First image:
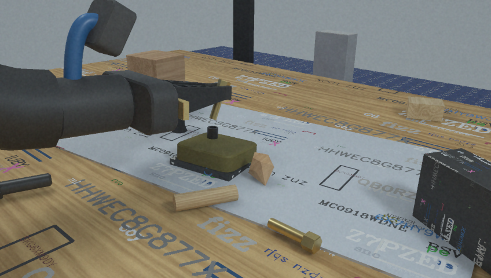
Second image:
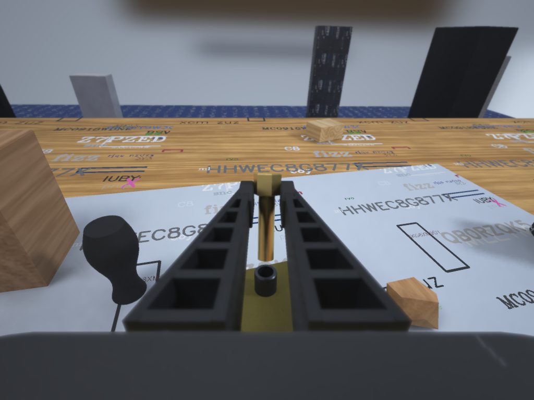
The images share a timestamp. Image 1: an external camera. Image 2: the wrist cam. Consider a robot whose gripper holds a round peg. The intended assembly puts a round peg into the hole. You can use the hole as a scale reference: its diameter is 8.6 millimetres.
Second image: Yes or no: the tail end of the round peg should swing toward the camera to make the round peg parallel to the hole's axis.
yes
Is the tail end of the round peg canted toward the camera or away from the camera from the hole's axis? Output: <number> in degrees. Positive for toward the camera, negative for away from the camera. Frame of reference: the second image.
-19
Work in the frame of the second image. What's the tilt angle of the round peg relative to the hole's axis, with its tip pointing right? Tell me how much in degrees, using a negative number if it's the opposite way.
-1
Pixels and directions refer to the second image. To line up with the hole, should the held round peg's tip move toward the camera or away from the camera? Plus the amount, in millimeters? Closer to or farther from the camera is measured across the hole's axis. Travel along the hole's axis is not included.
away, 1 mm
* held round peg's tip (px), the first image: (212, 119)
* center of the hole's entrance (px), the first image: (212, 127)
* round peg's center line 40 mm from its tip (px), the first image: (223, 84)
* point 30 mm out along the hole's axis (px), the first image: (213, 100)
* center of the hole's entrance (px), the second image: (265, 271)
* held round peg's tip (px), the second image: (265, 258)
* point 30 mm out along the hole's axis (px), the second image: (265, 224)
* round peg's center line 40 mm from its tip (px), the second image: (267, 181)
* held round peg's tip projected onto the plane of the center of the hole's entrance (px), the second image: (265, 272)
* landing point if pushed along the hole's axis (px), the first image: (212, 127)
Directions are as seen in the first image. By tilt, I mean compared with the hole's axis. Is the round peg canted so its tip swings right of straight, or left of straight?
Left
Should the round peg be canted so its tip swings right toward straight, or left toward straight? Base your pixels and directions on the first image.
Right
